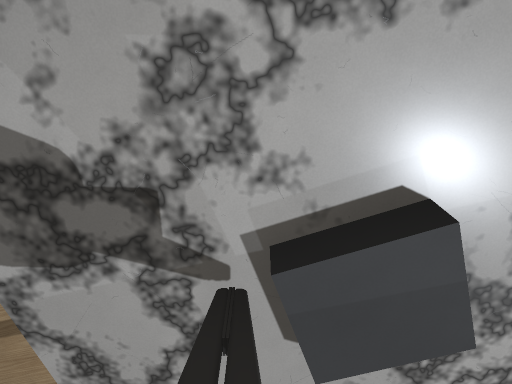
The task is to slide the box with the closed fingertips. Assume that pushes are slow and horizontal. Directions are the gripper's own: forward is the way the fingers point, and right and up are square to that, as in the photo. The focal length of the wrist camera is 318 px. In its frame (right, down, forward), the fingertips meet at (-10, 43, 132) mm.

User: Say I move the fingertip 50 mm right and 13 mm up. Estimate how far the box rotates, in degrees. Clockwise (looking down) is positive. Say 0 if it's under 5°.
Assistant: 26
